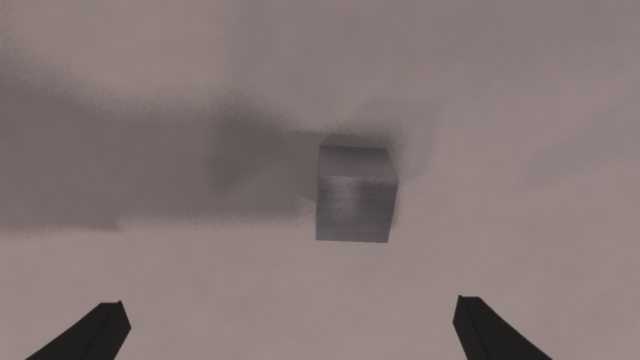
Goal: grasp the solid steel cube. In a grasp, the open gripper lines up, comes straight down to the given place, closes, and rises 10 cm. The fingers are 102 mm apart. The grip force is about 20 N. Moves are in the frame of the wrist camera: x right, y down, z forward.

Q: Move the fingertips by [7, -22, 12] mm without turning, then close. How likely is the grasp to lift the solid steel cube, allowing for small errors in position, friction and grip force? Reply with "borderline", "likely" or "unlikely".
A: borderline

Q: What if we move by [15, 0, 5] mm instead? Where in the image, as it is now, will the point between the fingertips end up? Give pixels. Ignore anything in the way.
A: [338, 305]
